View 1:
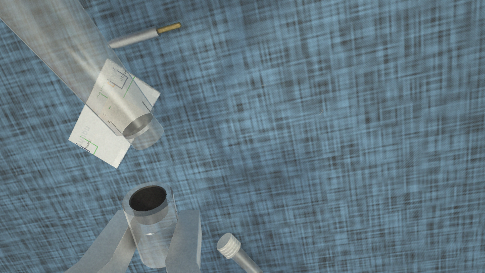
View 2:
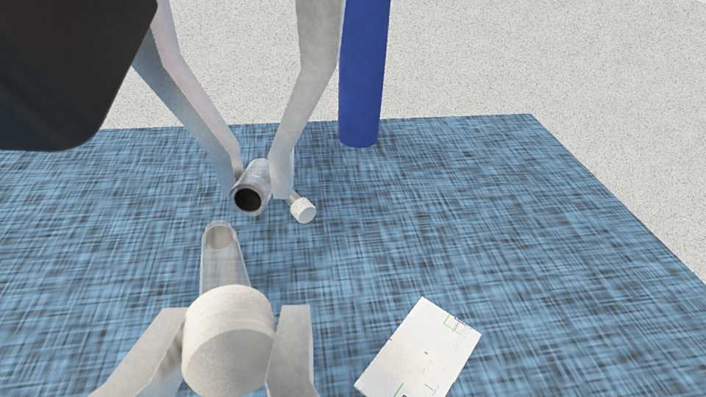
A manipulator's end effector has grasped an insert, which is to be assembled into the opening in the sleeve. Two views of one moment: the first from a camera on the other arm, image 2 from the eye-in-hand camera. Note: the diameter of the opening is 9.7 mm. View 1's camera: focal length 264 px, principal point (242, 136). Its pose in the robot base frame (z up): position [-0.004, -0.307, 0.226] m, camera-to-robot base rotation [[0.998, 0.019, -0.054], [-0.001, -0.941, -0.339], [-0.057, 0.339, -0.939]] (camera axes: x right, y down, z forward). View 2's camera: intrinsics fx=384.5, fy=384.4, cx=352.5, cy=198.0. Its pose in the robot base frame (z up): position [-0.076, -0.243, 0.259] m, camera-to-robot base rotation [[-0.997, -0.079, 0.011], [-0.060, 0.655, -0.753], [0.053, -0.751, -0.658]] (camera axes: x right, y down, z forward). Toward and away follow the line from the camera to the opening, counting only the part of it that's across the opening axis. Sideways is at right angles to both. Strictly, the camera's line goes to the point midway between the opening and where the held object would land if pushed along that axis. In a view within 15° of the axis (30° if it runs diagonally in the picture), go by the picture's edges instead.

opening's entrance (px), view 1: (148, 197)
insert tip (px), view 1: (149, 138)
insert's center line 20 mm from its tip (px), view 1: (92, 69)
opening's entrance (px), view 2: (247, 200)
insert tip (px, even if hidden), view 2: (218, 230)
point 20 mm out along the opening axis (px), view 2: (230, 230)
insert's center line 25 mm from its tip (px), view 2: (223, 271)
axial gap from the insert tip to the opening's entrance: 20 mm
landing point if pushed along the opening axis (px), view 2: (237, 201)
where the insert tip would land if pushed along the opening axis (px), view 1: (162, 195)
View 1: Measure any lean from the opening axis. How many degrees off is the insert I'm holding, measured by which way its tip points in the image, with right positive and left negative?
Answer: 23°
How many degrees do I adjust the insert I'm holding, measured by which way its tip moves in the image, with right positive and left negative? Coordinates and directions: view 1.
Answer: -23°
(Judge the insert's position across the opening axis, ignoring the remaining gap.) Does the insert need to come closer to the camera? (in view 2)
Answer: Yes.
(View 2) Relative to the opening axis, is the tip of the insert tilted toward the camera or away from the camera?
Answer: away
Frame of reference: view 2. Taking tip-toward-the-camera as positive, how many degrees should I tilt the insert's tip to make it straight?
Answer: 18 degrees
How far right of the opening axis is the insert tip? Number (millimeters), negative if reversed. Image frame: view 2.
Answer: -3
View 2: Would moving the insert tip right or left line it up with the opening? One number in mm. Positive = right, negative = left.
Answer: 3
